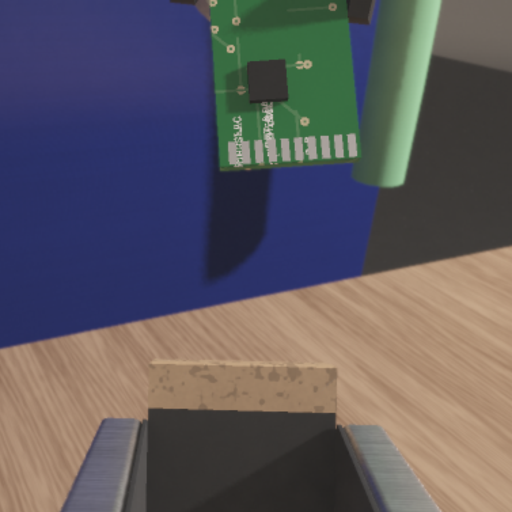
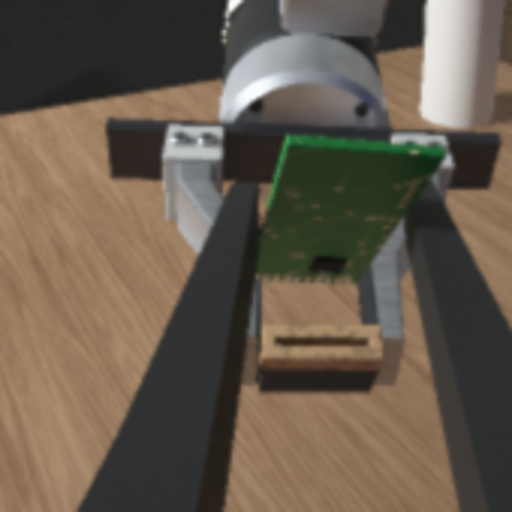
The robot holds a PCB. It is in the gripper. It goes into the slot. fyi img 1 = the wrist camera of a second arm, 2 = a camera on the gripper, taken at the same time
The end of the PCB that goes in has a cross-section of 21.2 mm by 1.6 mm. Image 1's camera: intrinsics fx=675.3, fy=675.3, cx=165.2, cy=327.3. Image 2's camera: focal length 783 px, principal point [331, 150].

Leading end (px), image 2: [302, 278]
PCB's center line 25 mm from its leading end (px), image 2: [324, 234]
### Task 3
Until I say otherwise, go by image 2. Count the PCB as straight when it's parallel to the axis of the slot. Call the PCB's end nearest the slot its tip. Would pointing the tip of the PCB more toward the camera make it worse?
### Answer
No
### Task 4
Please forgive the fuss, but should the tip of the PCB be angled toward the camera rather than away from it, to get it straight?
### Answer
Yes
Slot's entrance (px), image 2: [323, 341]
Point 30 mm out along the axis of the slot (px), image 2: [337, 284]
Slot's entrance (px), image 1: [240, 361]
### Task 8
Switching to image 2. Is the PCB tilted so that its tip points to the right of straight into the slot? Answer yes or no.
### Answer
no
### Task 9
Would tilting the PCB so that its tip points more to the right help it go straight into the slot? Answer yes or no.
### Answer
yes
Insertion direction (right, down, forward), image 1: [-0.02, 1.00, 0.00]
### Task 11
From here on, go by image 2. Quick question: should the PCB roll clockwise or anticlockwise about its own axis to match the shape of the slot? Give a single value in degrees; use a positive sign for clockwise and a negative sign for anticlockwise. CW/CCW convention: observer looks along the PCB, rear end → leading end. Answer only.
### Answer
0
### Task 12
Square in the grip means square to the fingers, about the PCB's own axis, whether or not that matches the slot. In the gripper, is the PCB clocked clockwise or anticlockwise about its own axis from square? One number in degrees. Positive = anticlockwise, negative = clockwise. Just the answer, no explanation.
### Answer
-1
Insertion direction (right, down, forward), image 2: [-0.10, 0.57, 0.81]
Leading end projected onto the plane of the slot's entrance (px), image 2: [293, 337]
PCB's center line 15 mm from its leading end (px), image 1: [282, 73]
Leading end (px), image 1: [290, 165]
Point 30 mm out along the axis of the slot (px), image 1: [245, 166]
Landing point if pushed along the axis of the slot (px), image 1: [285, 363]
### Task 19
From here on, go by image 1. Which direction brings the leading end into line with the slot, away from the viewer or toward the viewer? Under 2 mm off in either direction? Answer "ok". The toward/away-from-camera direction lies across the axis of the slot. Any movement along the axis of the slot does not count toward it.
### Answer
ok
